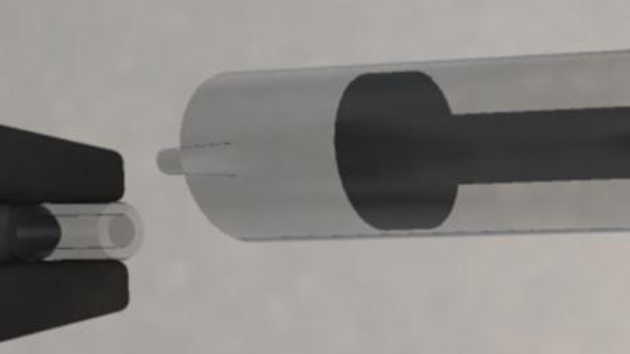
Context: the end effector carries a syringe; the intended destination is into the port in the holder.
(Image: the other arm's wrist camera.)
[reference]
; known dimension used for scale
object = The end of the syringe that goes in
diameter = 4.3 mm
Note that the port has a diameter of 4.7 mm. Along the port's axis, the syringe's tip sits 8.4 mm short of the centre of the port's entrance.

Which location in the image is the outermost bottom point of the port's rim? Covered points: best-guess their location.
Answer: (123, 247)

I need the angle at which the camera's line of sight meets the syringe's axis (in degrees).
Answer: 47°

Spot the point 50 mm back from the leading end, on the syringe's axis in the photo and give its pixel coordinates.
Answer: (531, 146)

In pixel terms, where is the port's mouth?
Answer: (121, 231)

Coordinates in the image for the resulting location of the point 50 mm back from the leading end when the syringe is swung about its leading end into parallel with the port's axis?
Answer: (544, 158)

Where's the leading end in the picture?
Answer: (167, 161)

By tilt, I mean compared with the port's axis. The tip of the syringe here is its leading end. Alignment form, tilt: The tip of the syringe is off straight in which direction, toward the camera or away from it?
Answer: The tip is off straight by 9° away from the camera.

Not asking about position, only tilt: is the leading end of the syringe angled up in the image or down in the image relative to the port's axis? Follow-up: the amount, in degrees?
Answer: Down, 1°

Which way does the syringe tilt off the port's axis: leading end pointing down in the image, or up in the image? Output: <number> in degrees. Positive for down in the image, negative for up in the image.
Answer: 1

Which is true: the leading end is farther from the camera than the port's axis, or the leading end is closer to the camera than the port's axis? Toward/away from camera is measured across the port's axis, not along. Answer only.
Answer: Closer

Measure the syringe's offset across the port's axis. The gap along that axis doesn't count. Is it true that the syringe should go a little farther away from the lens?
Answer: Yes

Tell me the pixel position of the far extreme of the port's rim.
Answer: (134, 230)

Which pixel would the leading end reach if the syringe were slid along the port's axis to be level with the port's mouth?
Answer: (101, 162)

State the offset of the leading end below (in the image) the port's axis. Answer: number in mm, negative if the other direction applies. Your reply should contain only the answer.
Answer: -9

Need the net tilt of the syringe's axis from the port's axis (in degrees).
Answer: 9°

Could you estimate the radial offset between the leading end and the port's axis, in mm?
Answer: 10 mm
